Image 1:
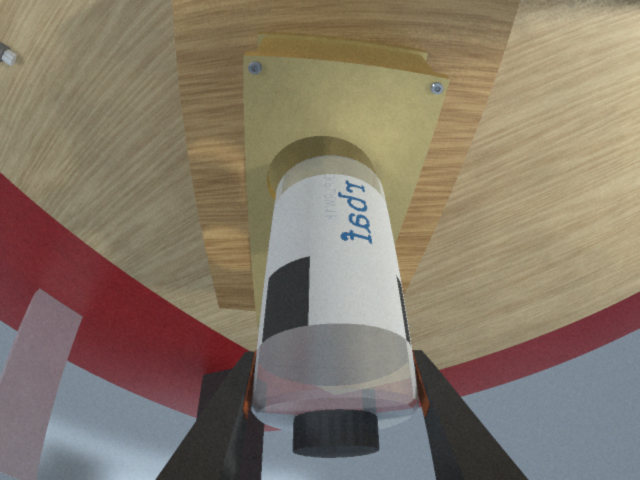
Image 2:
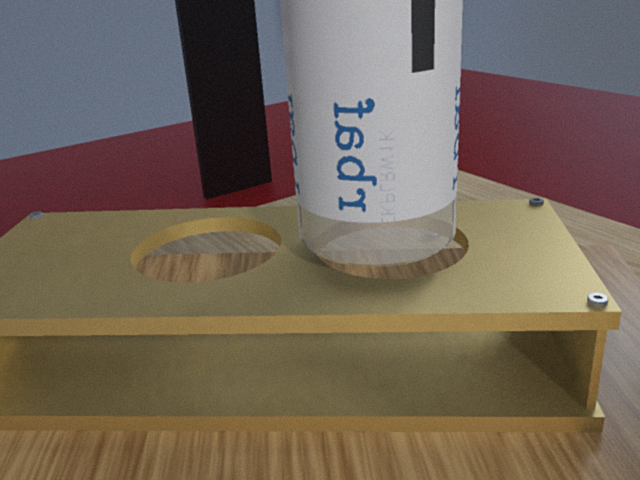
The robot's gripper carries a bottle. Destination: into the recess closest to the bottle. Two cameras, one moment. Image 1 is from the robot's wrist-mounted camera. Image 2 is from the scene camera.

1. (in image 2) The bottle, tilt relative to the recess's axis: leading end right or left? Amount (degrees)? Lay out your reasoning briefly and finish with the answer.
Leading end at [376, 233]
50 mm back along its center line: [373, 103]
If it were straight, that would be at [373, 103]
The difference has a component of 0.0 px left
At about 2.89 px/mm, that's 0.0 / 2.89 = 0.0 mm
Its rear end leans asin(0.0 / 50) = 0° that way
Answer: 0°
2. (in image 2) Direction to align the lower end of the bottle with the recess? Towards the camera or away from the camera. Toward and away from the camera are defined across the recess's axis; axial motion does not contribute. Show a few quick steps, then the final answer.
Image 2: leading end at [376, 233], recess at [390, 242]
Image 1: leading end at [329, 198], recess at [321, 182]
Let g be the gap along the axis, d the offset away from image 2's camera, and s the offset to the right in image 2
s ≈ -5.3 mm
In image 2 it looks 3.4 mm out along the axis: 0.9 g + 0.43 d + 0.01 s = 3.4
In image 1 it looks 4.6 mm across the axis (right is positive): -0.99 d + 0.11 s = 4.6
Solving: g = 6.3 mm, d = -5.2 mm
Answer: Away
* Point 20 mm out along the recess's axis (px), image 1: [321, 207]
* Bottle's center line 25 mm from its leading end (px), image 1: [330, 231]
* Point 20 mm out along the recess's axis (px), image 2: [390, 194]
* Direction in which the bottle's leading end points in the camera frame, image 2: [0.06, 0.91, 0.42]
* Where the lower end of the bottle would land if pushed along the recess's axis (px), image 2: [377, 248]
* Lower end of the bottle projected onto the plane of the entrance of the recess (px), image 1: [329, 191]
